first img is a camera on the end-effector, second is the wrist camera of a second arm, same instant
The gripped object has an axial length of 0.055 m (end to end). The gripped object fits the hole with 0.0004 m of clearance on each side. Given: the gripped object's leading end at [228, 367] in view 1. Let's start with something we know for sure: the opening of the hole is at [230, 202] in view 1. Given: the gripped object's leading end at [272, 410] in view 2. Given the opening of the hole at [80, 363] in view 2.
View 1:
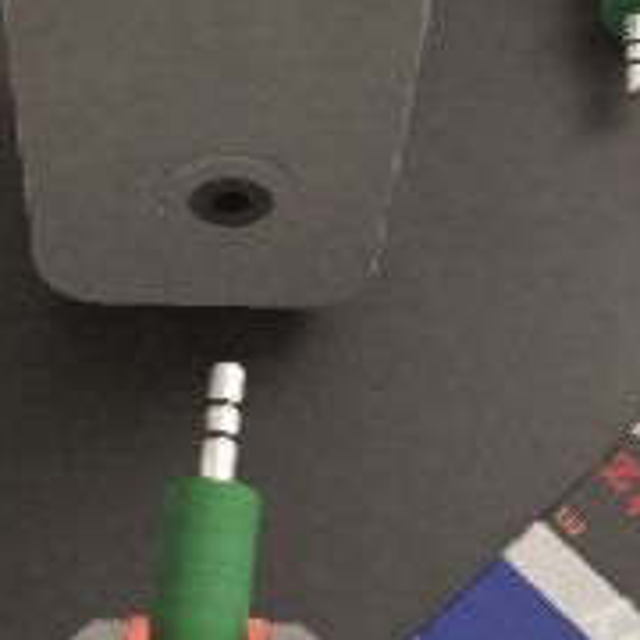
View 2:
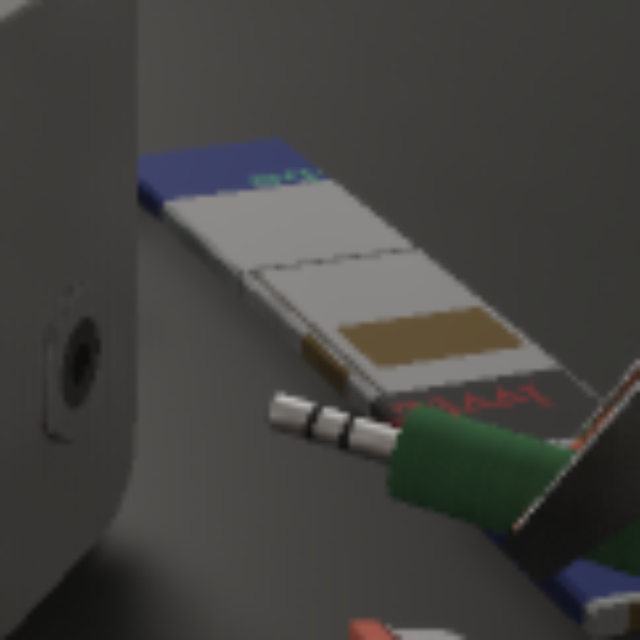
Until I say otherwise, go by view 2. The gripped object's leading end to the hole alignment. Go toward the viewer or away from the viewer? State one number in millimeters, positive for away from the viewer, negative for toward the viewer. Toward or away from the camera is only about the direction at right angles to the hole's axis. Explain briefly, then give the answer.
View 2: leading end at [272, 410], hole at [80, 363]
View 1: leading end at [228, 367], hole at [230, 202]
Let g be the gap along the axis, d the offset away from view 2's camera, and s the offset downward in view 2
s ≈ 0.9 mm
In view 2 it looks 18.6 mm out along the axis: 0.93 g + 0.37 d = 18.6
In view 1 it looks -0.1 mm across the axis (right is positive): 0.88 d - 0.48 s = -0.1
Solving: g = 19.8 mm, d = 0.4 mm
=> -0.4
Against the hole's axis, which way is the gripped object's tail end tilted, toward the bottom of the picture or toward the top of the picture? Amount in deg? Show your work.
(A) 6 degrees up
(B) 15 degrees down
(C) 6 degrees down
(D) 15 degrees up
Leading end at [272, 410]
30 mm back along its center line: [567, 501]
If it were straight, that would be at [578, 471]
The difference has a component of 31.6 px toward the bottom of the picture
At about 11.06 px/mm, that's 31.6 / 11.06 = 2.9 mm
Its tail end leans asin(2.9 / 30) = 6° that way, so its leading end points toward the top of the picture
=> C
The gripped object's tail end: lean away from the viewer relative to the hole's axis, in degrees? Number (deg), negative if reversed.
-3
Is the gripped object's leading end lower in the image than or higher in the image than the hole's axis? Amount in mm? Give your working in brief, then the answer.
Leading end at [272, 410], hole at [80, 363]
Gap along the axis ≈ 19.8 mm
Pushed straight in, it lands at [80, 373]
Its miss has a component of 9.6 px toward the bottom of the picture
Scale that way ≈ 10.34 px/mm
Offset = 9.6 / 10.34 = 0.9 mm
=> Lower, 0.9 mm
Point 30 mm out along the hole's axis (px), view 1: [228, 452]
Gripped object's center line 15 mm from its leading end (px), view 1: [212, 504]
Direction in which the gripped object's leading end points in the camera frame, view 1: [0.10, -0.95, 0.29]
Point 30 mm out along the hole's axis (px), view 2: [375, 420]
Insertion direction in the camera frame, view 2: [-0.87, -0.21, 0.45]
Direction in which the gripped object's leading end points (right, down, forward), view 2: [-0.82, -0.30, 0.49]
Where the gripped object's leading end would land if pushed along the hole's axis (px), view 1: [230, 208]
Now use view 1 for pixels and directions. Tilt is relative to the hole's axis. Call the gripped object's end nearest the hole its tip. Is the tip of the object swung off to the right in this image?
Yes.
